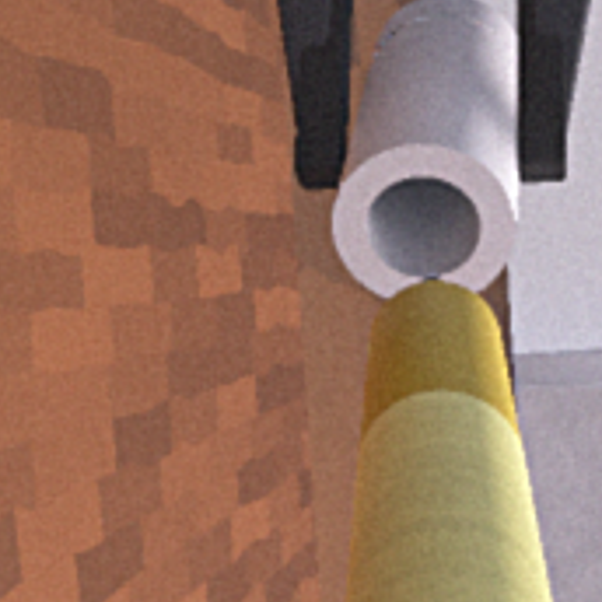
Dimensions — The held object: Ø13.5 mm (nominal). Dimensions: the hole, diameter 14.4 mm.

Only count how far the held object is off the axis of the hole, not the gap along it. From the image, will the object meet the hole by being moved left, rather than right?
Yes
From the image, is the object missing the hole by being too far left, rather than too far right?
No
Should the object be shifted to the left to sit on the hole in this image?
Yes
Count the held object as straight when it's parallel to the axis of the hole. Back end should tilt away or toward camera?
away
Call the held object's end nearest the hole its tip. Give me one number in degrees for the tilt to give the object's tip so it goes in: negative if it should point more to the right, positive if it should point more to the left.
-3°
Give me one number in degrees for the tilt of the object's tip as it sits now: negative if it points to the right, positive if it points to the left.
+3°
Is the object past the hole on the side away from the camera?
Yes
